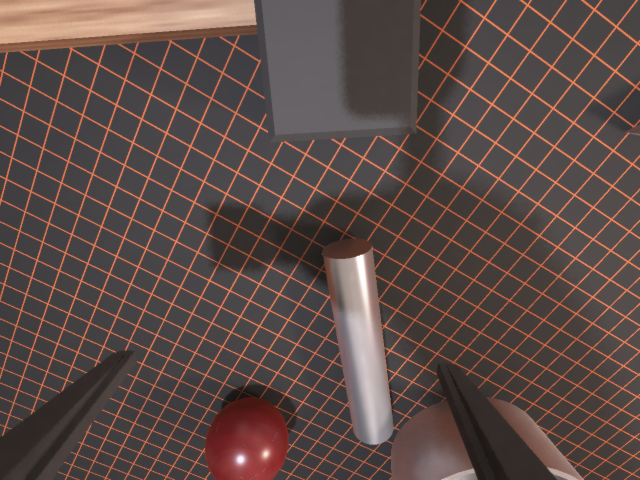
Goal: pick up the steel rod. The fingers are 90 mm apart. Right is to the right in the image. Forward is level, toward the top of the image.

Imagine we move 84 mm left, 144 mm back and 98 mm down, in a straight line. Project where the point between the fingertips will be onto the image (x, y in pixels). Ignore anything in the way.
(188, 431)

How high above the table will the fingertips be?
11 mm

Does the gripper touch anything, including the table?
Yes.

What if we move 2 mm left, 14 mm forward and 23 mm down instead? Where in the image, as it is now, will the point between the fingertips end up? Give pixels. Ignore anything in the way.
(287, 282)

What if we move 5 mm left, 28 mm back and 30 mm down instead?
(285, 366)

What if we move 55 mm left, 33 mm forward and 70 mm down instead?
(179, 195)
